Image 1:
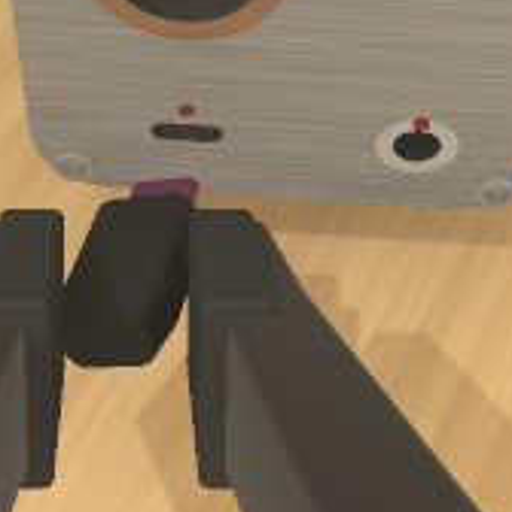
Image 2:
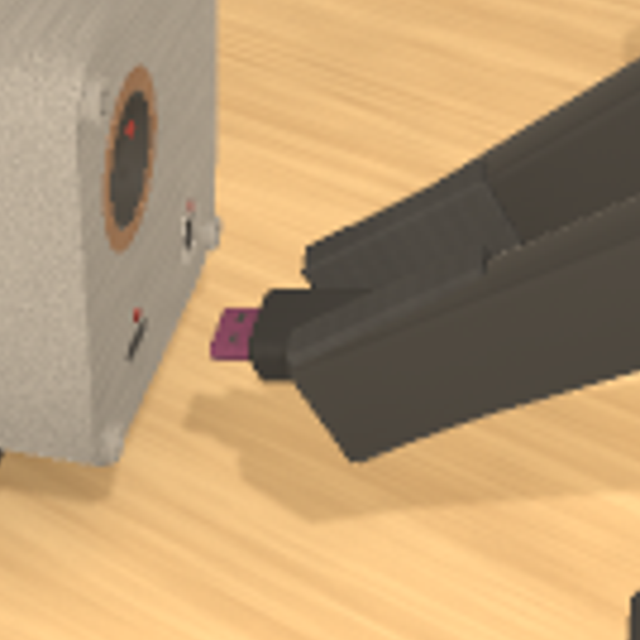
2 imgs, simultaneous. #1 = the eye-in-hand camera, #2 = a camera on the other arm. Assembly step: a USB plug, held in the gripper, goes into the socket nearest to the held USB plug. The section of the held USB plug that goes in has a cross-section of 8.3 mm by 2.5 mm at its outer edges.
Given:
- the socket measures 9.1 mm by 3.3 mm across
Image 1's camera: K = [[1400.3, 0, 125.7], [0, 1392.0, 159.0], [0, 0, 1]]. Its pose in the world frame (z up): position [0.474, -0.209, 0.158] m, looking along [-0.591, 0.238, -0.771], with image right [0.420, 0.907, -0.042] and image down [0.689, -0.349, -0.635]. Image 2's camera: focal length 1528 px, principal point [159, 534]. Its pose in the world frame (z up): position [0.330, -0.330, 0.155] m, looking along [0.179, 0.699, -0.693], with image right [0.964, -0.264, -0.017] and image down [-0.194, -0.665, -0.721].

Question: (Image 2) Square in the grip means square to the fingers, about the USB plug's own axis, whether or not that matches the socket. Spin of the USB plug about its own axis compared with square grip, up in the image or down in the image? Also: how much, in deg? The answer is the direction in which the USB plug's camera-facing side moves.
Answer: Down, 17.4°
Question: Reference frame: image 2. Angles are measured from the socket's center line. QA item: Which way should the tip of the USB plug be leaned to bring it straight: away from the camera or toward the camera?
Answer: The tip should be leaned 14.8° toward the camera.
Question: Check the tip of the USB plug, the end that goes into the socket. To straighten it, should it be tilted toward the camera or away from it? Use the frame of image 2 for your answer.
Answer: Toward the camera
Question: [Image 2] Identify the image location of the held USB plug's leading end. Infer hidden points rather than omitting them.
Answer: [218, 333]
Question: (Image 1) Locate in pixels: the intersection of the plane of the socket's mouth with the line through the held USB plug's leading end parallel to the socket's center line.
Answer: [176, 109]
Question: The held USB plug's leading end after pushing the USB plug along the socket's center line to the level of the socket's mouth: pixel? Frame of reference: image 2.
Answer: [133, 319]
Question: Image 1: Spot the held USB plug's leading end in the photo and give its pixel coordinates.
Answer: [166, 186]
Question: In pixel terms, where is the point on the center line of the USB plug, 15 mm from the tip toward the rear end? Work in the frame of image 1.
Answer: [135, 267]
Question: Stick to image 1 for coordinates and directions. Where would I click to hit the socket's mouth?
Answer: [186, 132]
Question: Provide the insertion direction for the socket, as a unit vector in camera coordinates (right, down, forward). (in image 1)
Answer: [0.11, -0.77, 0.63]
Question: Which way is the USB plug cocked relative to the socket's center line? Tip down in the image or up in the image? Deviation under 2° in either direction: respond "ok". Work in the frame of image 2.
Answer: Down
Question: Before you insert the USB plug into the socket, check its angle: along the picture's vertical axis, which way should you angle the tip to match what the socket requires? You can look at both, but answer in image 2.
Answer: Up
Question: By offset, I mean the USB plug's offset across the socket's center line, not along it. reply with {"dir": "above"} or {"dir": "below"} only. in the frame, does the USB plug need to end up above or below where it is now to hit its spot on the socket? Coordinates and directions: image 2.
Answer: {"dir": "below"}
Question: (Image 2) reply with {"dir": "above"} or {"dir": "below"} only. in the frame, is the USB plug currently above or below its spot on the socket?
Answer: {"dir": "above"}
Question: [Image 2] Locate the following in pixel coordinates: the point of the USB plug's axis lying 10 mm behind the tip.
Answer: [285, 335]
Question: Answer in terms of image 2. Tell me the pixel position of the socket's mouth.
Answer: [136, 339]
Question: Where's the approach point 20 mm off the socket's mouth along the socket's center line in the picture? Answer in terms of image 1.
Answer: [172, 262]
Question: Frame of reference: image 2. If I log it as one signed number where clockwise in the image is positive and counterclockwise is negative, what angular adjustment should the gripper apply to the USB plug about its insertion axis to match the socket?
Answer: 17.5°
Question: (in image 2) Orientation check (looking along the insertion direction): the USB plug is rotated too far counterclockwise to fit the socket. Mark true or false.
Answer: True
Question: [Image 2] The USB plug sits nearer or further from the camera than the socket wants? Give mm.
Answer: Nearer, 3.7 mm.
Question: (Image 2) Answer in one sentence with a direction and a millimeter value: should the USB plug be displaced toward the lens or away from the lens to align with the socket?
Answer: It should be displaced 3.7 mm away from the lens.
